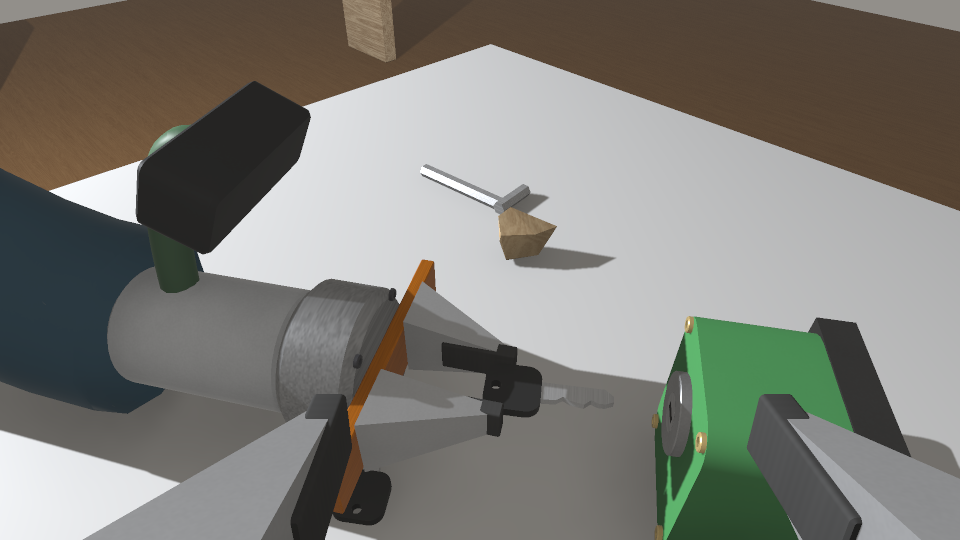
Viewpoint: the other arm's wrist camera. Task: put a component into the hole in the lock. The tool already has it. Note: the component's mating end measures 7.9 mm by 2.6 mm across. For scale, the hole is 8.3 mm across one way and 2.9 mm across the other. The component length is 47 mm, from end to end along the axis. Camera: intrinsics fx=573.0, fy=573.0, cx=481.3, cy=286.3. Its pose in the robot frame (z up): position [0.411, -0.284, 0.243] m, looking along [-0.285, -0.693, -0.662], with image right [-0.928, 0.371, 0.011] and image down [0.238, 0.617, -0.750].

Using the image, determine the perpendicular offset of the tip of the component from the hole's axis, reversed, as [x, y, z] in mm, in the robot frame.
[0.4, 0.7, 0.4]

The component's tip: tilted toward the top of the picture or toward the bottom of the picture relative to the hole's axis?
Up

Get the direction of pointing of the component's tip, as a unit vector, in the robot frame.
[-0.87, 0.50, 0.00]

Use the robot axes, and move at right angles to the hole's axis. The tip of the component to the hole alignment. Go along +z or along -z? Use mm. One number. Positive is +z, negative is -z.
0.4

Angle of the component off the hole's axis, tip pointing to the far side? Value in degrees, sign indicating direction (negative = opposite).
2

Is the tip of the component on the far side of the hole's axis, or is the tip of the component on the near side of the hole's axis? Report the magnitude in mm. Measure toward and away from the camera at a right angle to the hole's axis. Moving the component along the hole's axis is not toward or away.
0.8 mm to the far side
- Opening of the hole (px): [670, 412]
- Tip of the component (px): [613, 401]
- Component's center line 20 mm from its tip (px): [557, 395]
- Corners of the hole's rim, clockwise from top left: [670, 400], [672, 419], [670, 424], [669, 405]
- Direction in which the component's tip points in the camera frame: [0.99, 0.10, -0.10]
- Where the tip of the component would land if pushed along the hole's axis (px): [670, 411]
